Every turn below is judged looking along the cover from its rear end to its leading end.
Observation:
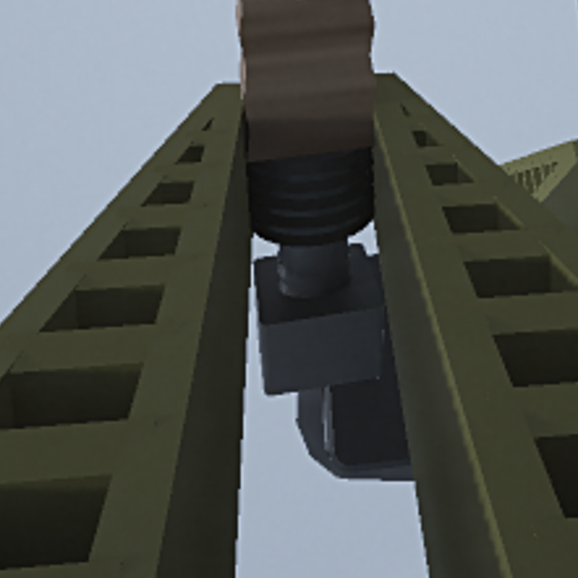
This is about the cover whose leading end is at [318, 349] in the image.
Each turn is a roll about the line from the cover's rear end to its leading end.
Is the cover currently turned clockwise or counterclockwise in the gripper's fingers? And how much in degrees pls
counterclockwise, 7°

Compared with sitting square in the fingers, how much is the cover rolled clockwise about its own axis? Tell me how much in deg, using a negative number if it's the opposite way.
-7
